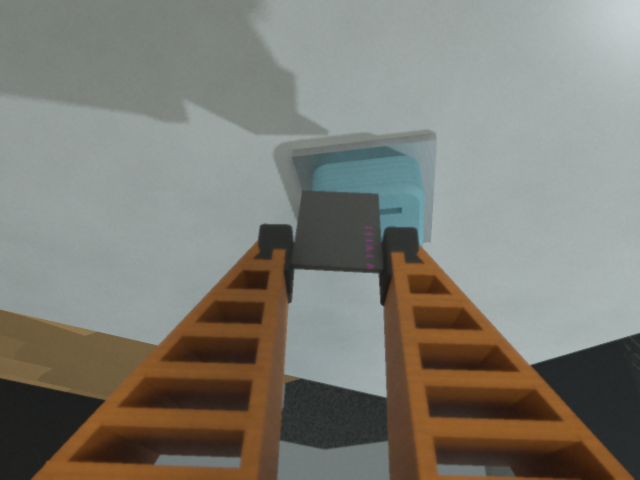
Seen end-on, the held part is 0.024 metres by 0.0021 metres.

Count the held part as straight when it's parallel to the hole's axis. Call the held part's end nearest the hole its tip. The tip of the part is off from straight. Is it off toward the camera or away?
away

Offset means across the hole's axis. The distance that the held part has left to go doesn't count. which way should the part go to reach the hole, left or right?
right

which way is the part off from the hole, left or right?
left

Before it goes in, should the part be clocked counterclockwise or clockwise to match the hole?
counterclockwise

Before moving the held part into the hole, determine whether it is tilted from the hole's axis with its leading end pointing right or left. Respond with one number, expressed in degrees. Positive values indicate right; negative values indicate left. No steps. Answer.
1

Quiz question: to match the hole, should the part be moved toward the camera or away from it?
Away from it

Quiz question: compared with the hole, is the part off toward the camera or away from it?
Toward it
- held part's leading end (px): [340, 194]
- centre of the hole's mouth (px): [364, 213]
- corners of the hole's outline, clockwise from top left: [326, 214], [401, 207], [402, 213], [328, 219]
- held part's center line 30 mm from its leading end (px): [336, 263]
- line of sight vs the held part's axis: 38°
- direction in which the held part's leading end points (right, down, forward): [0.06, -0.69, 0.72]
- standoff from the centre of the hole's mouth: 1 mm
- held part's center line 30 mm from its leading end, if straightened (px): [339, 276]
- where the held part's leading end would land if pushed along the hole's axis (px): [340, 192]
